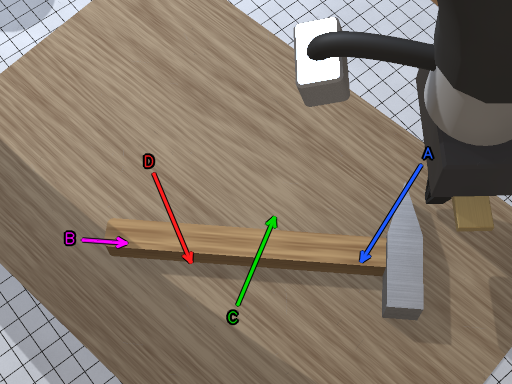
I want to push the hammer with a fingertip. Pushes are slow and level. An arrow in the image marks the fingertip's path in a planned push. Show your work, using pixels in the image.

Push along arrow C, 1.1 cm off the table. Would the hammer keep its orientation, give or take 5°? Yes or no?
Center of mass: [383, 259]
Path: [237, 304] to [274, 217]
Looking along the push, its line passes 8.3 cm left of the center of mass.
Pushing on the left turns it clockwise.
Answer: No
